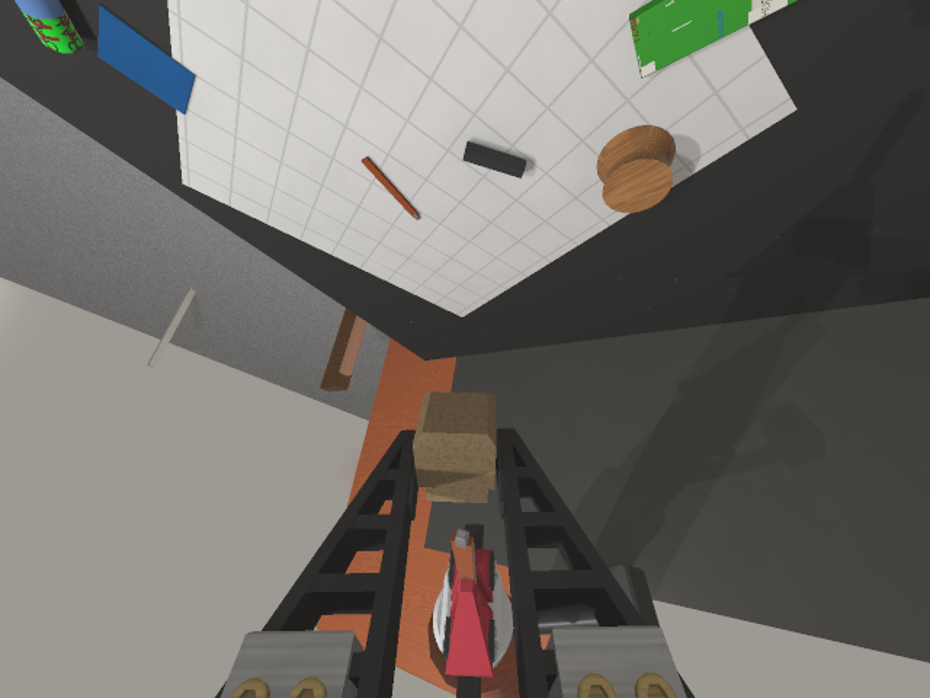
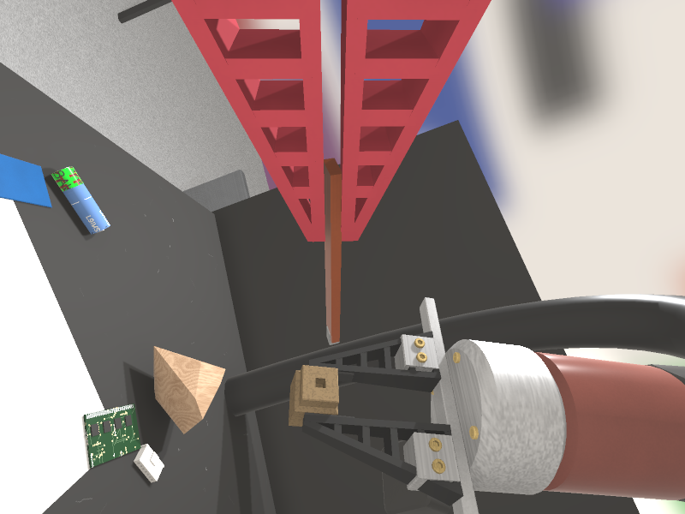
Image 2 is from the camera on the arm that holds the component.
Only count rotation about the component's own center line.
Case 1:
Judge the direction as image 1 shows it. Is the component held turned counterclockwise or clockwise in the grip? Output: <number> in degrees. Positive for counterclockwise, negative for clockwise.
-14

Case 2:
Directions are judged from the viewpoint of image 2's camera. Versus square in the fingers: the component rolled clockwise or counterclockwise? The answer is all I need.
counterclockwise
